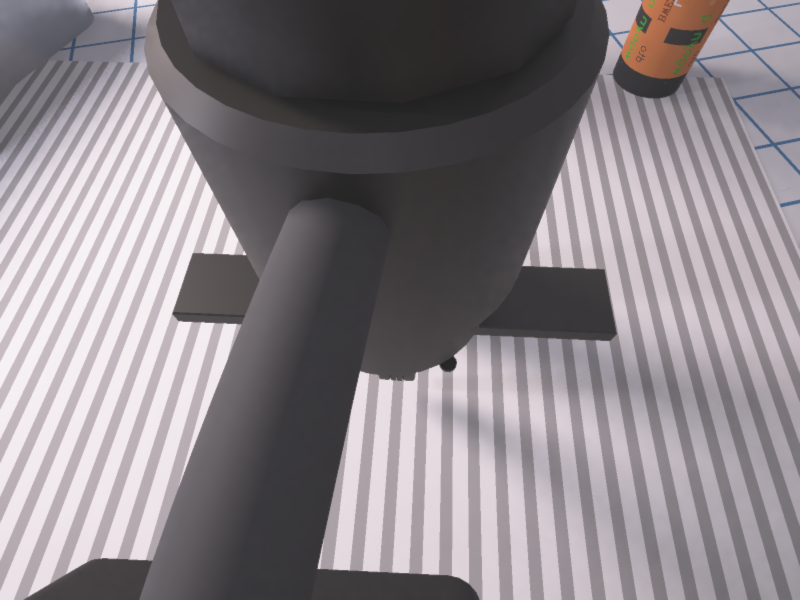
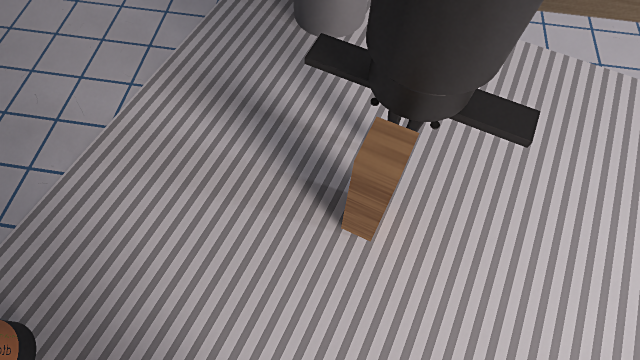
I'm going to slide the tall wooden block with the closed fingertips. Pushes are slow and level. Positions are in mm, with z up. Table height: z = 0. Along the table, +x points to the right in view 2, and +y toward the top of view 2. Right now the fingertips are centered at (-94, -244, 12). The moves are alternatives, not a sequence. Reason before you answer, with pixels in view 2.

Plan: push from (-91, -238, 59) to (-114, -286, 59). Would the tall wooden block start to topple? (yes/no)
Center of mass: (373, 189)
Path: (410, 105) to (379, 173)
The push is 59 mm up, and the edge of the base is 14 mm past the center of mass.
Tipping takes table friction over about 0.2, and most tables have more.
Answer: yes

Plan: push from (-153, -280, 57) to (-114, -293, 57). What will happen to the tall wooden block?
Center of mass: (373, 189)
Path: (311, 164) to (380, 184)
The push is 57 mm up, and the edge of the base is 11 mm past the center of mass.
Tipping takes table friction over about 0.2, and most tables have more.
Answer: It starts to tip over.
